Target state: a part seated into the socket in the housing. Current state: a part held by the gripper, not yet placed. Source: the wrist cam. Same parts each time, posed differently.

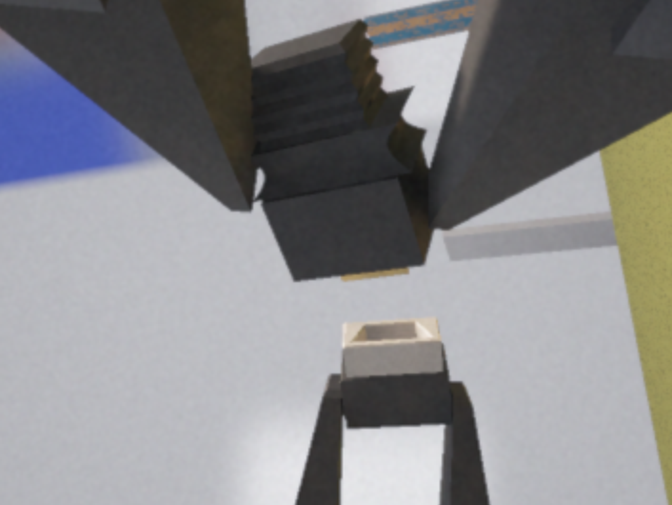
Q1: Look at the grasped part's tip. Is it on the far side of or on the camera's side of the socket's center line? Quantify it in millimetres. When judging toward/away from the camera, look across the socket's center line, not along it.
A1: Far side, 7.4 mm
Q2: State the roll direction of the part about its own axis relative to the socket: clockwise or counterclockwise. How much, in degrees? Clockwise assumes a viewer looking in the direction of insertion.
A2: Clockwise, 14°
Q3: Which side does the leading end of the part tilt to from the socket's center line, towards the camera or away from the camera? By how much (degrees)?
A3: Away, 3°
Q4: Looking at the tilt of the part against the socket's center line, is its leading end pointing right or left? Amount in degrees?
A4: Right, 12°
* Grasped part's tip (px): (378, 271)

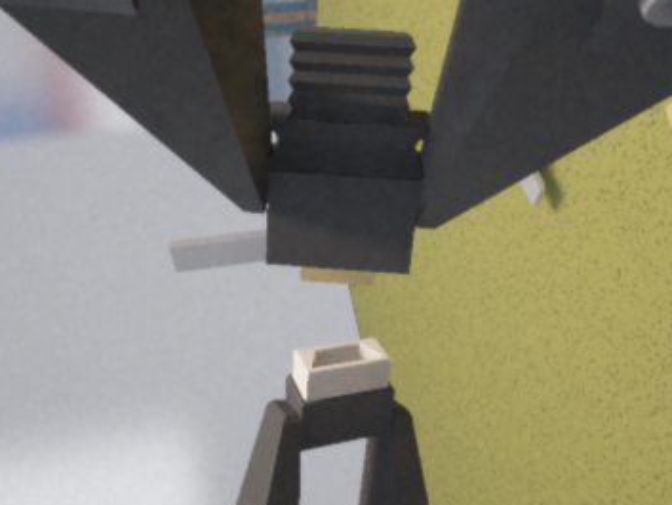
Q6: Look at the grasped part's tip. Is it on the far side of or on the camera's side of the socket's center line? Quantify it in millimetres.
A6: Camera's side, 2.7 mm
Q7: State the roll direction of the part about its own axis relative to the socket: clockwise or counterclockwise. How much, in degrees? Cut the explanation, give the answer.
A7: Clockwise, 23°
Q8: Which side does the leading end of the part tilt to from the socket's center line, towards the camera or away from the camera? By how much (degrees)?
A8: Towards, 4°
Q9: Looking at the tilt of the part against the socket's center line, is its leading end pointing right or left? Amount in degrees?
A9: Right, 1°
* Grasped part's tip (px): (337, 278)

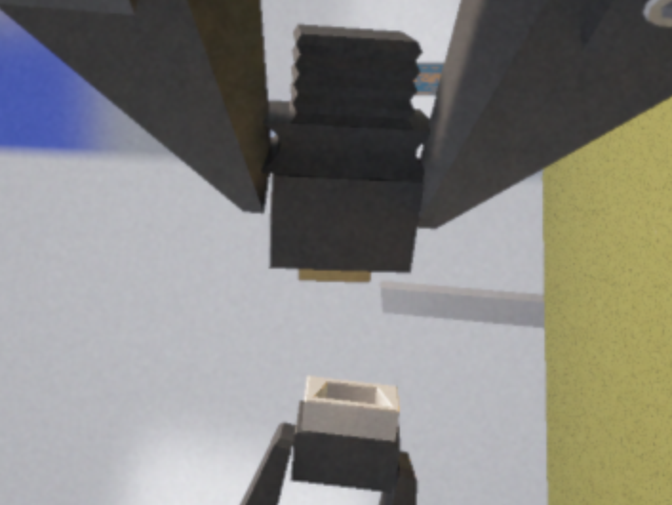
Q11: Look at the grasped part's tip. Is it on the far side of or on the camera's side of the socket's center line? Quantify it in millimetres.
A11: Far side, 7.7 mm
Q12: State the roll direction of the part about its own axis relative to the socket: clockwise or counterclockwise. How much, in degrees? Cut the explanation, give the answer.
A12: Counterclockwise, 7°
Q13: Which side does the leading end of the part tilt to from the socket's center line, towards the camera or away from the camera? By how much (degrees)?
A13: Away, 1°
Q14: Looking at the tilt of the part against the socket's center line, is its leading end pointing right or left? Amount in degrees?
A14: Right, 1°
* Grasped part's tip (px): (333, 276)

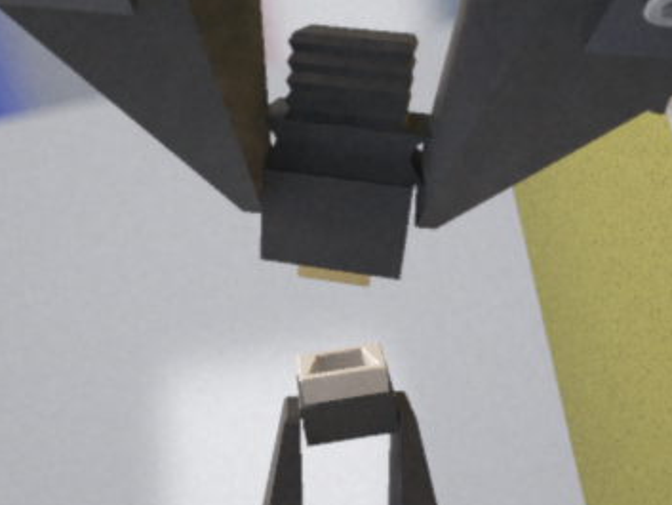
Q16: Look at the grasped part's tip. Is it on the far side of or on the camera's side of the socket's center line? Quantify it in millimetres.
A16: Camera's side, 2.0 mm
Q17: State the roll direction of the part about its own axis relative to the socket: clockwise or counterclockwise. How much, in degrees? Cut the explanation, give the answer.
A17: Clockwise, 16°
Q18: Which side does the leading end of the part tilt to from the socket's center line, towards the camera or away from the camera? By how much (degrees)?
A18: Towards, 8°
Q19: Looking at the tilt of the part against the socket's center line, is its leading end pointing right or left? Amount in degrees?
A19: Left, 11°
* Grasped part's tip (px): (334, 276)

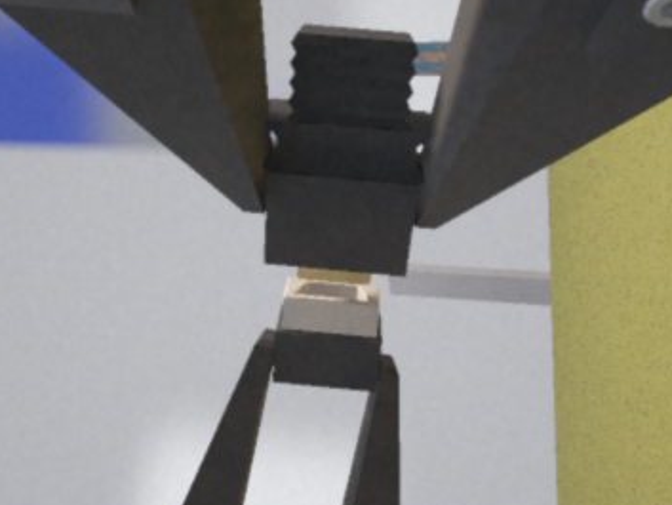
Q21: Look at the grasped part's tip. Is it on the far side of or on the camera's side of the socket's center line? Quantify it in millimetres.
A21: 0.0 mm
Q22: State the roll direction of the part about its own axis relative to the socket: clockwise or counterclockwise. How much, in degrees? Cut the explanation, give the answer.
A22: 0°
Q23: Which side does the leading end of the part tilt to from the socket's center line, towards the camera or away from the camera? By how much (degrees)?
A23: 0°
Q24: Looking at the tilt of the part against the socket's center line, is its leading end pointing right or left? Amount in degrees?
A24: 0°
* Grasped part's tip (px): (333, 276)

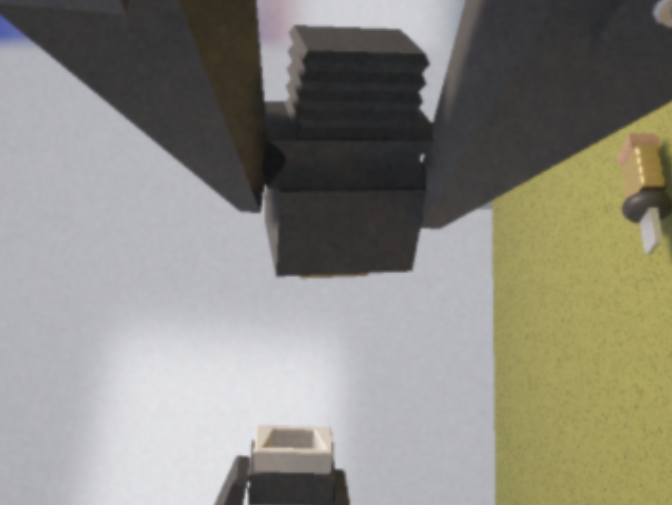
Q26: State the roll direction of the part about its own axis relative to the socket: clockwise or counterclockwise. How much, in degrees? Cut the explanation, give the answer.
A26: Counterclockwise, 9°
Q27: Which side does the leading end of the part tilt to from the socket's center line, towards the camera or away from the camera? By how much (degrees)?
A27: 0°
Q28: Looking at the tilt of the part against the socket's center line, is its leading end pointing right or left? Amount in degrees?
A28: 0°
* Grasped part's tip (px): (332, 270)

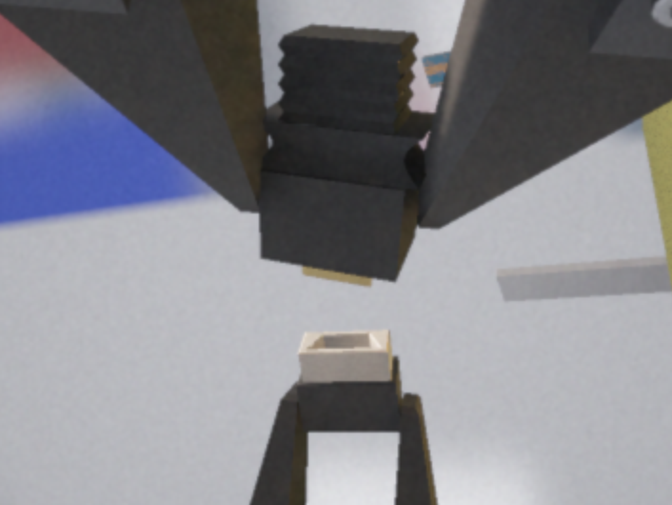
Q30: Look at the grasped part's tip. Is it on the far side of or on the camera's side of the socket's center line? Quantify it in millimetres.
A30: Camera's side, 3.6 mm
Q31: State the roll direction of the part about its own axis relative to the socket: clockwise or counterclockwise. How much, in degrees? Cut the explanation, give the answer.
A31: Clockwise, 9°
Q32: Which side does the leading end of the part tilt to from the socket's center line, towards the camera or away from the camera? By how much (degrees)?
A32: Away, 4°
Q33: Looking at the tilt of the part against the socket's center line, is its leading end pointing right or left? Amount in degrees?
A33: Left, 9°
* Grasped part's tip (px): (339, 276)
